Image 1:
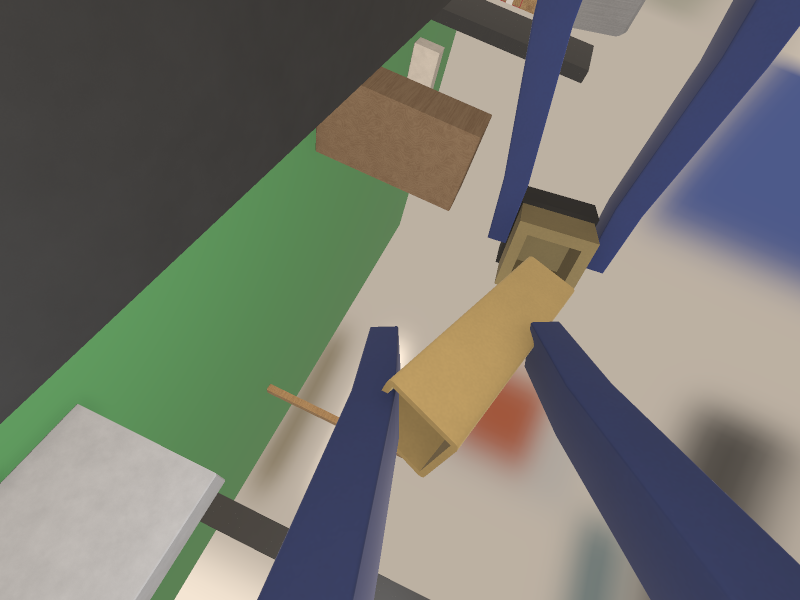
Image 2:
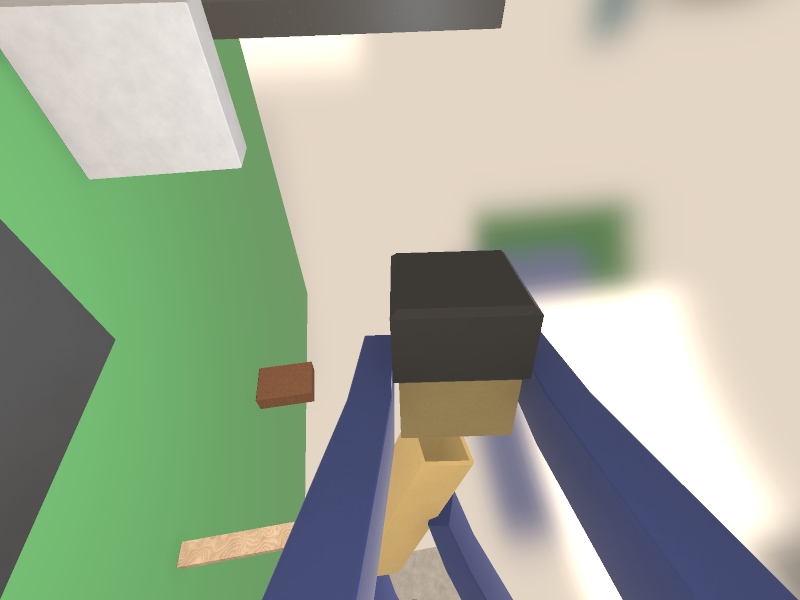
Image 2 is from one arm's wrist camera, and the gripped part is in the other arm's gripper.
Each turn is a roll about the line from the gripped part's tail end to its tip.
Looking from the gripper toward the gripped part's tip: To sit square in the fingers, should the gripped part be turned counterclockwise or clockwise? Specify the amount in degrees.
29 deg counterclockwise

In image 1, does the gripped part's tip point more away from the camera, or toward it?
Away

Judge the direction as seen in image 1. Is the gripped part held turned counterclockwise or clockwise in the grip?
Clockwise

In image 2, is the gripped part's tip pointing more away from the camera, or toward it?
Toward

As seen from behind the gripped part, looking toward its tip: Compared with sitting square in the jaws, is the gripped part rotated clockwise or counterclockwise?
Clockwise
